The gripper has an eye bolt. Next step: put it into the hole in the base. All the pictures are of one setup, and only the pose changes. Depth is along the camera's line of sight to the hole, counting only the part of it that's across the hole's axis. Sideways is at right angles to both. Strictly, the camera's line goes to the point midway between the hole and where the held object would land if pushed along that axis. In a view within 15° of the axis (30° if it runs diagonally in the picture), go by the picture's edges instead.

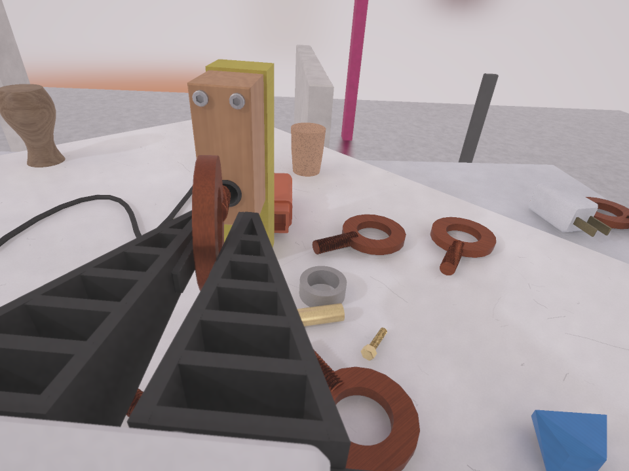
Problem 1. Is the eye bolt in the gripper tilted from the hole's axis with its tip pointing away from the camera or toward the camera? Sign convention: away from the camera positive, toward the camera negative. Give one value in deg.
+20.0
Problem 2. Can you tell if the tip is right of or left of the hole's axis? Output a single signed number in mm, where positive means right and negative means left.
-2.6
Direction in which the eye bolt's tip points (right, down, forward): [-0.18, -0.31, 0.94]
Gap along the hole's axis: 10.5 mm

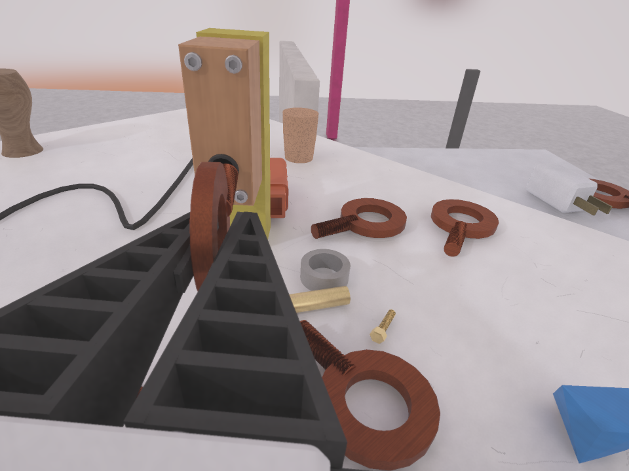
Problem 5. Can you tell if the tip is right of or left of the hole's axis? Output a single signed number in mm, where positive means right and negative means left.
+2.4
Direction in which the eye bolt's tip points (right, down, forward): [-0.10, -0.54, 0.83]
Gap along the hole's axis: 3.4 mm

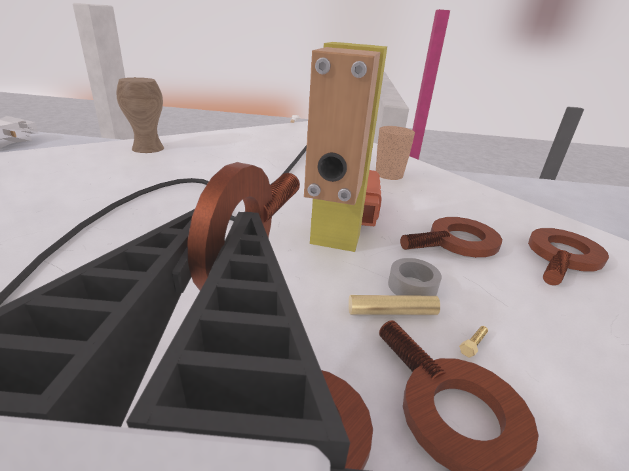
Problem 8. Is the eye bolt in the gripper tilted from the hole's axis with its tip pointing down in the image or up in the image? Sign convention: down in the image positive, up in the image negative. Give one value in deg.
0.0
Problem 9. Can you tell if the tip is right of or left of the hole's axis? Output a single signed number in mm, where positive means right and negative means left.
-14.4
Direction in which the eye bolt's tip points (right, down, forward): [0.33, -0.46, 0.83]
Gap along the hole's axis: 21.4 mm

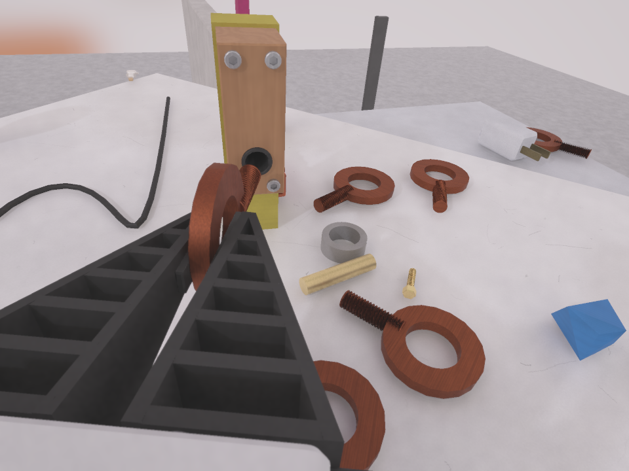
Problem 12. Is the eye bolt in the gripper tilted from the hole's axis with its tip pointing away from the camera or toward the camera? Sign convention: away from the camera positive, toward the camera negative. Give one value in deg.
+7.8
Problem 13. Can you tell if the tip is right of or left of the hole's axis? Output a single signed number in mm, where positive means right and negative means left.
-4.1
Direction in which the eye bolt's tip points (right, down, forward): [0.06, -0.54, 0.84]
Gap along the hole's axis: 9.2 mm

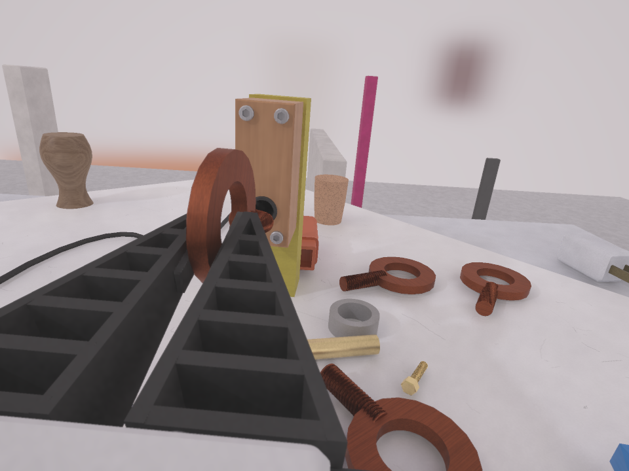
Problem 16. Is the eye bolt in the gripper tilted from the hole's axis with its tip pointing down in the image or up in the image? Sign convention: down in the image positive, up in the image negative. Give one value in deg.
+20.8
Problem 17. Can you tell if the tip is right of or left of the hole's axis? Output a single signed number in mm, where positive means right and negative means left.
+2.5
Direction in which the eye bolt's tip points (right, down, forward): [0.13, 0.00, 0.99]
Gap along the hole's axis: 8.9 mm

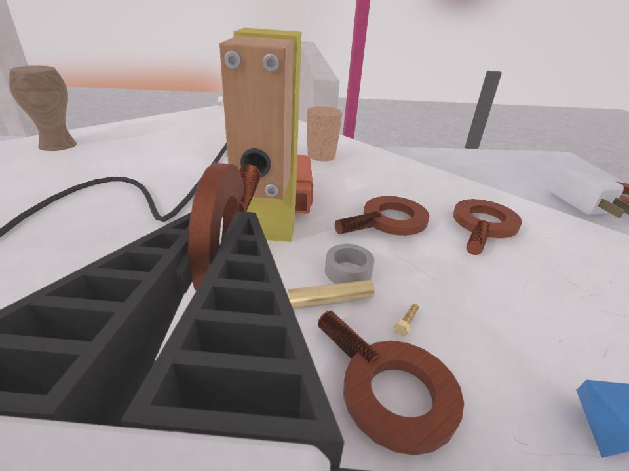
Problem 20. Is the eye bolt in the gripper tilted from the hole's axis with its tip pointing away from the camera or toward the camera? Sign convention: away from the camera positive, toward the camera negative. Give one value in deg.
0.0
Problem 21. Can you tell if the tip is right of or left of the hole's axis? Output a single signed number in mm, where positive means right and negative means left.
0.0
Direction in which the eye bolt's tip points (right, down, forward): [0.06, -0.54, 0.84]
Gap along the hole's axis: 11.6 mm

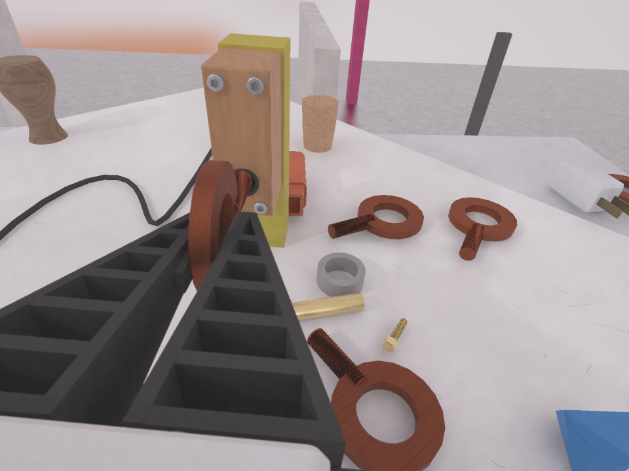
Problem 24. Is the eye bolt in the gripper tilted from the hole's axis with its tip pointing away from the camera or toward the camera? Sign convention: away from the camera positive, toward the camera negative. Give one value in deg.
+10.6
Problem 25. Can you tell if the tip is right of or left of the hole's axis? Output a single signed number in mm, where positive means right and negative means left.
-1.4
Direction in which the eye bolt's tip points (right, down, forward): [-0.01, -0.48, 0.88]
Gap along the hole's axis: 3.7 mm
